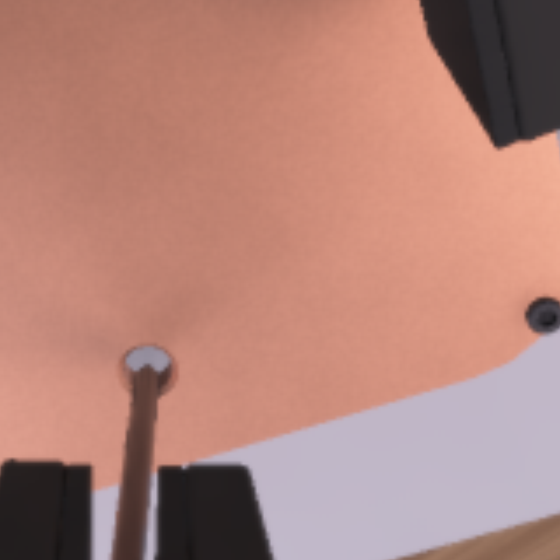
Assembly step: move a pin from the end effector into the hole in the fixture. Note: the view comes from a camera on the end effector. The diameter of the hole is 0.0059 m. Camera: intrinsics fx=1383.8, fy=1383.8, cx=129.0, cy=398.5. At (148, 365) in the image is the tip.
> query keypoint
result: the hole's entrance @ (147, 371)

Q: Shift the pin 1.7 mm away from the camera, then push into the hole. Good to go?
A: Not yet. Tilt the pin's tail end 2° right and 6° away from the camera, pivoting on its tip. Then make that move, and guide it straight in.
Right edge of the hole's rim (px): (172, 371)
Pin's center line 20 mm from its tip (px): (140, 435)
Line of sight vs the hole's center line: 27°
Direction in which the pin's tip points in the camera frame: [0.05, -0.38, 0.92]
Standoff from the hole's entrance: 1.7 mm
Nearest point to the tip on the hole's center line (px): (148, 378)
